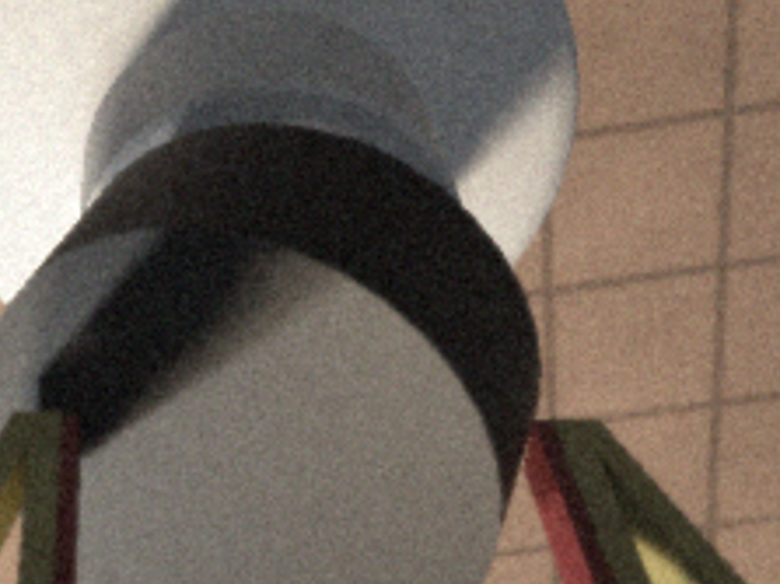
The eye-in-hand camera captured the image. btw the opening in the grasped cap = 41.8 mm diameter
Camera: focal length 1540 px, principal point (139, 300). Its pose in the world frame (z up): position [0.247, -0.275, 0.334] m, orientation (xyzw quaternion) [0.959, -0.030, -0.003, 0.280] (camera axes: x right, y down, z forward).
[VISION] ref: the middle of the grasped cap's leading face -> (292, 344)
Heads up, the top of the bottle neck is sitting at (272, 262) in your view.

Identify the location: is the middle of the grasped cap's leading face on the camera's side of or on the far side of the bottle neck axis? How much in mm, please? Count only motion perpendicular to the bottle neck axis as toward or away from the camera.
0 mm
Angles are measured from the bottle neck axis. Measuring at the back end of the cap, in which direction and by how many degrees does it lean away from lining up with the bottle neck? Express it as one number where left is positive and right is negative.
+22.0°
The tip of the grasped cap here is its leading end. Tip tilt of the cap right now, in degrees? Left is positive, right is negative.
-22.0°
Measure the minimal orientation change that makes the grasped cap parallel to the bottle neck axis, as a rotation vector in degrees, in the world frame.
[0, 22, 0]
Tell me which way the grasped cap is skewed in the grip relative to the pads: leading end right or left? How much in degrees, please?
22.2° right
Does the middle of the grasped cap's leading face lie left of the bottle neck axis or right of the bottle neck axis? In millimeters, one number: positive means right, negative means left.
1
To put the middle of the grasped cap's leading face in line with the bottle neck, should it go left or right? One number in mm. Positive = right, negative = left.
-1
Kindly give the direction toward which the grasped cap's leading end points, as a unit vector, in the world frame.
[0.38, -0.01, -0.93]
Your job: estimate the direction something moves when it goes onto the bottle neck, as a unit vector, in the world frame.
[0.00, 0.00, -1.00]
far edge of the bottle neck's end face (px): (297, 409)
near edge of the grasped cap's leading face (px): (261, 121)
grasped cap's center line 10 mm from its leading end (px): (260, 404)
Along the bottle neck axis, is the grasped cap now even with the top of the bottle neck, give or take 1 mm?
no
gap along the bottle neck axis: 16 mm
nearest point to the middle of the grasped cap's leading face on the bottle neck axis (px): (286, 349)
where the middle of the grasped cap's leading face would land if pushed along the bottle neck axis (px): (278, 257)
